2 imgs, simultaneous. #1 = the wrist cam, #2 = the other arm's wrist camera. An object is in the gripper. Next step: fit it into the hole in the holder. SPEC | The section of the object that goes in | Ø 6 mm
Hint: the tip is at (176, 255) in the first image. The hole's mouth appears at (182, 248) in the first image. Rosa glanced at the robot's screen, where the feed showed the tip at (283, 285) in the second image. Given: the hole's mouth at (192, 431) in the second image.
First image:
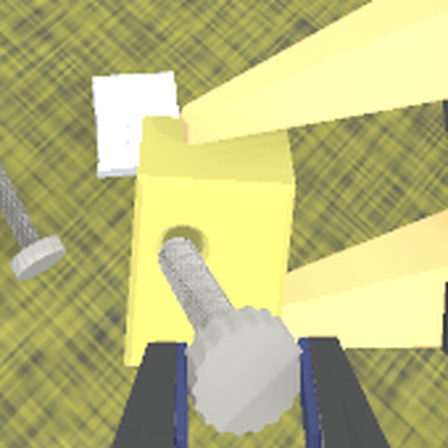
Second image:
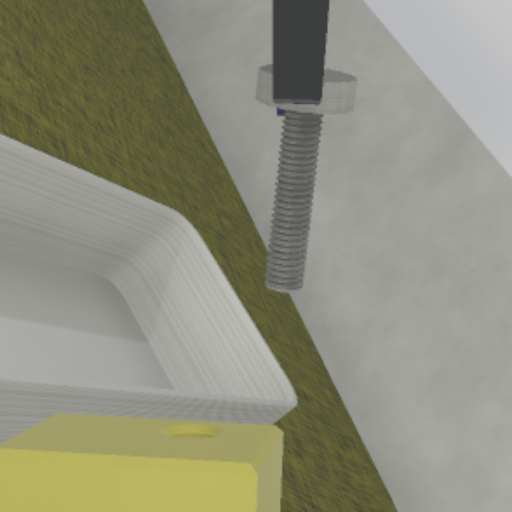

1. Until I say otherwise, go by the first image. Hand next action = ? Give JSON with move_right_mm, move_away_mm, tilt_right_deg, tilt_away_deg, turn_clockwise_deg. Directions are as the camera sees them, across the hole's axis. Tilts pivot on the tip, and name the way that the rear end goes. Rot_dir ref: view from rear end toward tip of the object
{"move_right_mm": 0.9, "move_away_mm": 12.4, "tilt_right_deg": -17, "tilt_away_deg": 5, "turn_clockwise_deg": 0}

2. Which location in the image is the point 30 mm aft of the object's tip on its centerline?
(242, 367)

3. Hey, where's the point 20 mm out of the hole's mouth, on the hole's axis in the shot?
(180, 322)

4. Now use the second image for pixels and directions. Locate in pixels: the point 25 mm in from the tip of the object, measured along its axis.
(302, 124)

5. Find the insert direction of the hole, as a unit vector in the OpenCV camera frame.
[-0.04, 0.99, -0.12]

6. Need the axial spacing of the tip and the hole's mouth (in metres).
0.0216 m

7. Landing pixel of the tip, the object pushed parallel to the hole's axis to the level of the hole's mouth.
(277, 433)

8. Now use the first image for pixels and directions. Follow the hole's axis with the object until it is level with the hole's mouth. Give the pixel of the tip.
(179, 181)

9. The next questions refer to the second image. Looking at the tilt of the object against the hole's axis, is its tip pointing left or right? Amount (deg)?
Left, 3.3 deg

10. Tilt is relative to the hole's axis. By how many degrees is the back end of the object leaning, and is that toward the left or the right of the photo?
3.3°, toward the right.
